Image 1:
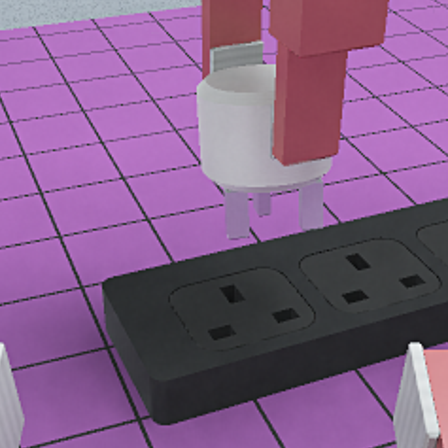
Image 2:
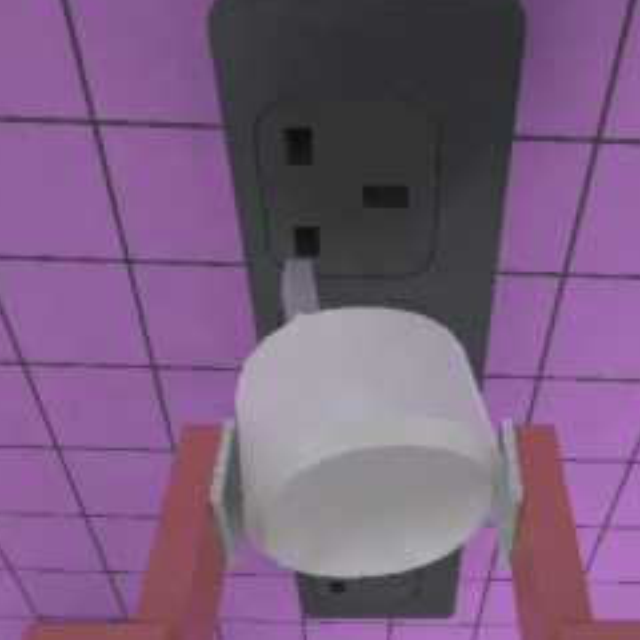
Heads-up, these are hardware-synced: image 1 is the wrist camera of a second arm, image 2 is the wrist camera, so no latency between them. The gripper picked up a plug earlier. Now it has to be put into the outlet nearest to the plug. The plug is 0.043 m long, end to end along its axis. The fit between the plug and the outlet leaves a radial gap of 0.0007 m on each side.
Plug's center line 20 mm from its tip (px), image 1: (265, 156)
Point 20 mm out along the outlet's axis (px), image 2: (345, 254)
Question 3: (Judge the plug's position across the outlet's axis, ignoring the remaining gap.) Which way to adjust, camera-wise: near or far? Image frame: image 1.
Near.
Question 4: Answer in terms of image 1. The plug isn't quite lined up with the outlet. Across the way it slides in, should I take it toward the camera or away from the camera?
toward
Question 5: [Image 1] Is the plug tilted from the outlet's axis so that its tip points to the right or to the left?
Right
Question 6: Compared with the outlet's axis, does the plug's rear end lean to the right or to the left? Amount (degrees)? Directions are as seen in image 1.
4° left
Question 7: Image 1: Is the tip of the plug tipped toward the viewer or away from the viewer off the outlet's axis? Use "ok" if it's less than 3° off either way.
Toward
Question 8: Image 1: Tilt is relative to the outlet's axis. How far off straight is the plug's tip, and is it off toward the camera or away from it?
10°, toward the camera
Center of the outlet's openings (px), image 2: (349, 197)
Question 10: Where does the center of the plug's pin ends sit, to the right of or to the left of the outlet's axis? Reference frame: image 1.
Right
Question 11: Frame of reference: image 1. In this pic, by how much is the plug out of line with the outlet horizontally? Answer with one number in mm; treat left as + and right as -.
-7.2 mm
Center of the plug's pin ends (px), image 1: (267, 220)
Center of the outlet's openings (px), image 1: (241, 306)
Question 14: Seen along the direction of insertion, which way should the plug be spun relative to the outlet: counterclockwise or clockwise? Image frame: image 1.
It should be spun counterclockwise.
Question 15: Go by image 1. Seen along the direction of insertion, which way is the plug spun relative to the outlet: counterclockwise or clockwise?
It's spun clockwise.
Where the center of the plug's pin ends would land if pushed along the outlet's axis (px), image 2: (345, 228)
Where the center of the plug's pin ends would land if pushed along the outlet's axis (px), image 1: (264, 303)
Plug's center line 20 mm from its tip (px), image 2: (355, 404)
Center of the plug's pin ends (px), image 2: (339, 325)
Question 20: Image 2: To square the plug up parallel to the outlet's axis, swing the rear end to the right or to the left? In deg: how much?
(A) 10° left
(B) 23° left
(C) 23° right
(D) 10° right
A
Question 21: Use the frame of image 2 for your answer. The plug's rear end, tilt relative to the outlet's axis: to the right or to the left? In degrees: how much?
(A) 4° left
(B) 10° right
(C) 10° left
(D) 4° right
B
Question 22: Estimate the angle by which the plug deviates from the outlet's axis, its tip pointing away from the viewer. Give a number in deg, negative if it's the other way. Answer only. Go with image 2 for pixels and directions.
0
